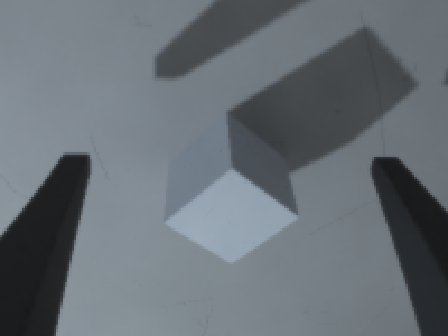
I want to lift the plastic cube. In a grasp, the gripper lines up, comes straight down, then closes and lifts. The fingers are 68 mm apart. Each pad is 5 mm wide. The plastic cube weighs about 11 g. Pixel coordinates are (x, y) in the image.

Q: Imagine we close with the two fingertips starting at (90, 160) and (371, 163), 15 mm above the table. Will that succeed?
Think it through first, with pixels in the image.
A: Way in: clear.
The fingers overlap it by 7 mm from their tips.
They meet a corner or a slope.
That's too steep for friction to hold.
Answer: No.
